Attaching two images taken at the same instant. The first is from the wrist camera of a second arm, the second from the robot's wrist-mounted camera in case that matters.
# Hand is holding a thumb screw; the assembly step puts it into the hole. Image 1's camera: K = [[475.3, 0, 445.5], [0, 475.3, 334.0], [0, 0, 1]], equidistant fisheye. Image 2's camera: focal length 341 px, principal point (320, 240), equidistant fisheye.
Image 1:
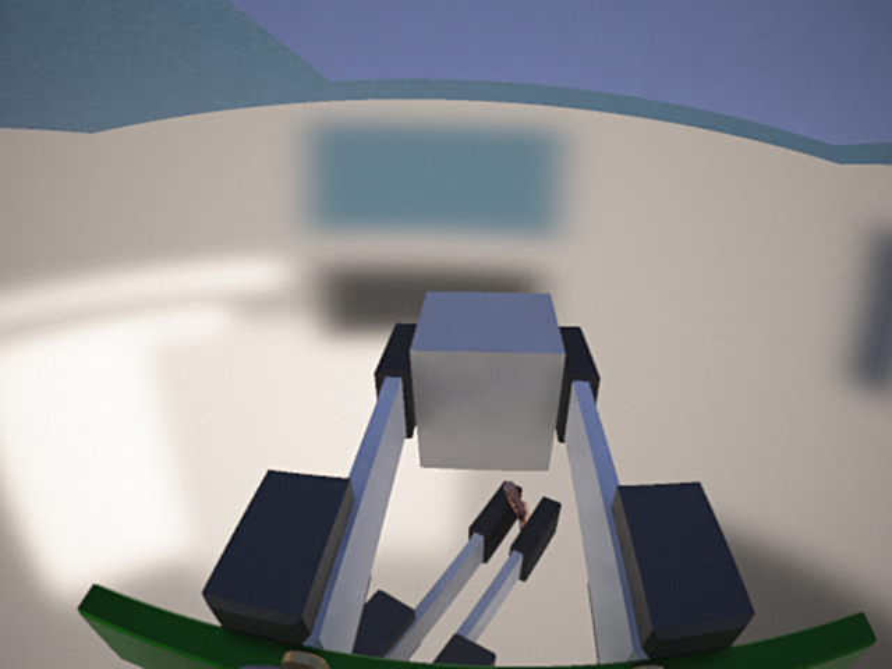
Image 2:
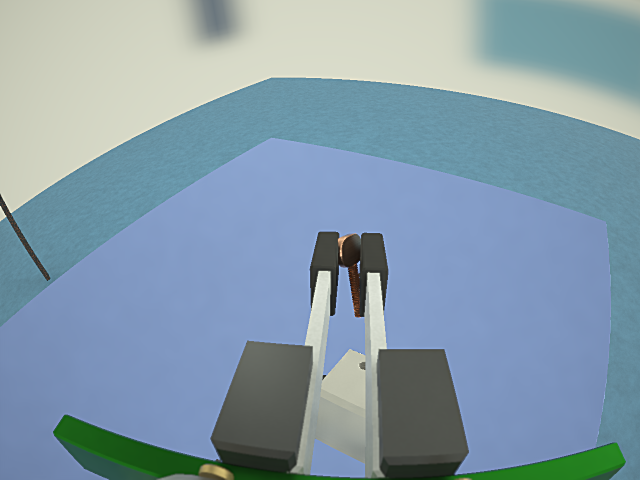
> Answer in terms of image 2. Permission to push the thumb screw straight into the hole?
No. Swing the thumb screw's rear end 11.6° right and 14.7° toward the camera, pivoting on its tip. Shift the thumb screw 0.004 m right. Then slide it straight in.
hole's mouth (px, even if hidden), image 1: (503, 420)
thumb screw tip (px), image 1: (509, 485)
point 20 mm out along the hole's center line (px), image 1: (500, 467)
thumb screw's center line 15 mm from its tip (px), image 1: (518, 507)
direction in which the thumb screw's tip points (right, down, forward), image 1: [-0.32, -0.75, -0.57]
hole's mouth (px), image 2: (364, 365)
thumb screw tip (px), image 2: (359, 315)
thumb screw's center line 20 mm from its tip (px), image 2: (352, 264)
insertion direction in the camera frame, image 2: [0.01, 0.90, 0.43]
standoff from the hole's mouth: 0.027 m
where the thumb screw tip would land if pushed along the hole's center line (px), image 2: (355, 365)
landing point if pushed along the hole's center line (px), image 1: (514, 424)
